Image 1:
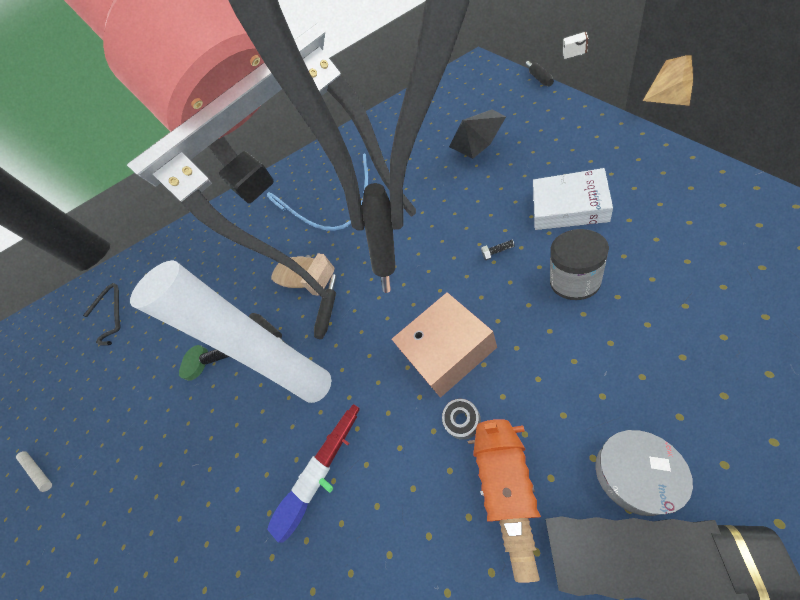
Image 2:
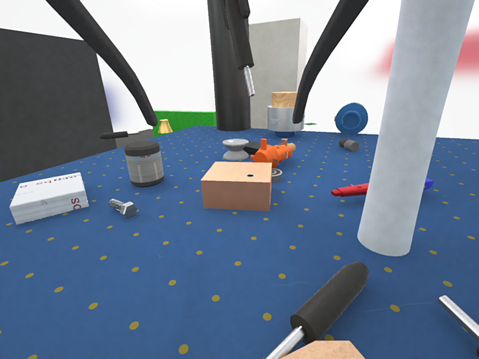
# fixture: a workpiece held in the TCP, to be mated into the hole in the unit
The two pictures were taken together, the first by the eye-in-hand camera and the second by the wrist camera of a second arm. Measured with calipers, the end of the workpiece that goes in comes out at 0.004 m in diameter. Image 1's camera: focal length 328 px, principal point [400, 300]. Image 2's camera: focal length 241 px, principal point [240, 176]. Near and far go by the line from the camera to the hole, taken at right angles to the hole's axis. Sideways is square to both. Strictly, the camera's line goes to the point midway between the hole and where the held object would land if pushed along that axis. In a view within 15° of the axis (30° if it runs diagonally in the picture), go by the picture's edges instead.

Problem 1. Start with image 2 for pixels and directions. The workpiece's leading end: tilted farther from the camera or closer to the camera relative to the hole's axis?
closer
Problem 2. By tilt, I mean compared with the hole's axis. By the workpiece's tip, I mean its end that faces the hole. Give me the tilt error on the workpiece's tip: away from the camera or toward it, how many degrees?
Toward the camera, 14°
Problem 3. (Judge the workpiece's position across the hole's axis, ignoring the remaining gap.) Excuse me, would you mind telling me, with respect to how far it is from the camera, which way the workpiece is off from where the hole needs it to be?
Too far from the camera
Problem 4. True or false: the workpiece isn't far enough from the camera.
False
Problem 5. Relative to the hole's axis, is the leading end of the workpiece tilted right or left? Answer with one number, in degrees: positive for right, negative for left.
+11
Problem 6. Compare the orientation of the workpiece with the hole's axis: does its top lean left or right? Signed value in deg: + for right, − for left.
-11
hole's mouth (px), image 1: [418, 335]
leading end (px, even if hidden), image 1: [386, 290]
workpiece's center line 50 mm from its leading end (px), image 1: [377, 212]
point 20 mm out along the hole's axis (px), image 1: [408, 319]
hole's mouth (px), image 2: [250, 175]
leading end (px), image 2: [251, 95]
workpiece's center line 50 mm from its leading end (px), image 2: [234, 13]
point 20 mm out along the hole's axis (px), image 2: [249, 147]
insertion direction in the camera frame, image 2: [0.03, 0.93, 0.36]
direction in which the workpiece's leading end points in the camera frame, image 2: [0.21, 0.97, 0.11]
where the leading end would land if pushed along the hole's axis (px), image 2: [252, 174]
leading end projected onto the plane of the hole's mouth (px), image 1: [418, 339]
